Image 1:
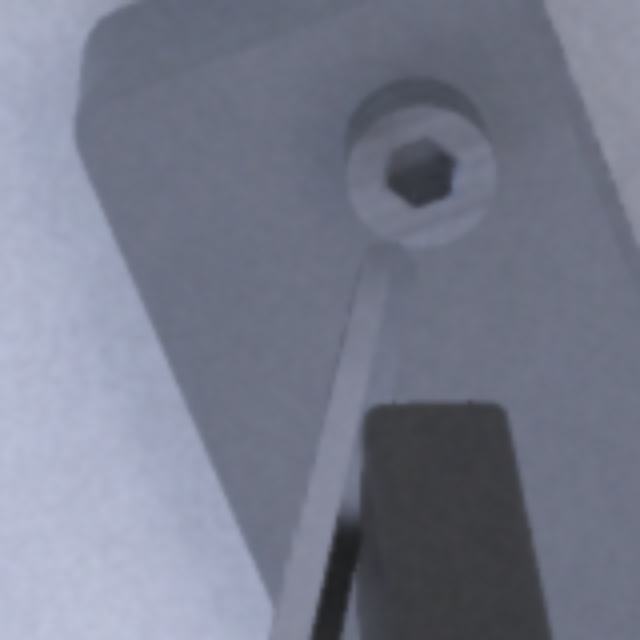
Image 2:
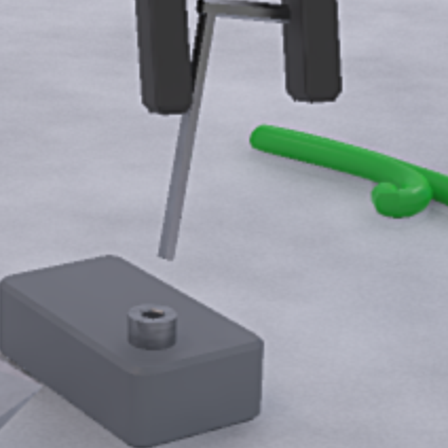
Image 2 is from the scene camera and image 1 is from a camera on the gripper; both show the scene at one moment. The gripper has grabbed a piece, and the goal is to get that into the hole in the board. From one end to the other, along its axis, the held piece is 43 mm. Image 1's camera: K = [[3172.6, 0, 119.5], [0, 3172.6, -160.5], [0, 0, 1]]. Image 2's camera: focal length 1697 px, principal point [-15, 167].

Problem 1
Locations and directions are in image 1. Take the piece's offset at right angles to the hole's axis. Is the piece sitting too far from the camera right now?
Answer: Yes
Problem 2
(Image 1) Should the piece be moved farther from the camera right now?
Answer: No
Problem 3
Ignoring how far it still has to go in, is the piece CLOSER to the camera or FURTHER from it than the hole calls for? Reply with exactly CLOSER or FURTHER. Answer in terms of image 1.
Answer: FURTHER
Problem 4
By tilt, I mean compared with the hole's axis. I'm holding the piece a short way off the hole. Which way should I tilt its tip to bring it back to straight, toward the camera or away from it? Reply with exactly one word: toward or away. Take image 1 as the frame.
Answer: away
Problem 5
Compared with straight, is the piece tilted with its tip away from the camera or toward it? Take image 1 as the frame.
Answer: It's tilted with its tip toward the camera.
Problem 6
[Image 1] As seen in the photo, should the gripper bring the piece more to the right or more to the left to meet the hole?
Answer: It should bring it more to the right.
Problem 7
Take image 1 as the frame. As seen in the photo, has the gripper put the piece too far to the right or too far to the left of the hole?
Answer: It has put it too far to the left.
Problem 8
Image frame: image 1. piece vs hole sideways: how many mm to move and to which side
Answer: 2.4 mm, right
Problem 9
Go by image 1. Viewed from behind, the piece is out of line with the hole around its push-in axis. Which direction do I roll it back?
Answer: Counterclockwise
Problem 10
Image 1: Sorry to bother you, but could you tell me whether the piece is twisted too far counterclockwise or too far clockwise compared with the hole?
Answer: Clockwise
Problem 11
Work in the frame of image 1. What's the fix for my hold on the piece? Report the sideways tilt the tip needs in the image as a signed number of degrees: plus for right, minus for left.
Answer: -9°
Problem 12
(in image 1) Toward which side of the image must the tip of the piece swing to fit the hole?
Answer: Left
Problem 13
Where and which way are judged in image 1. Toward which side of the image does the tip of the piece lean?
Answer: Right
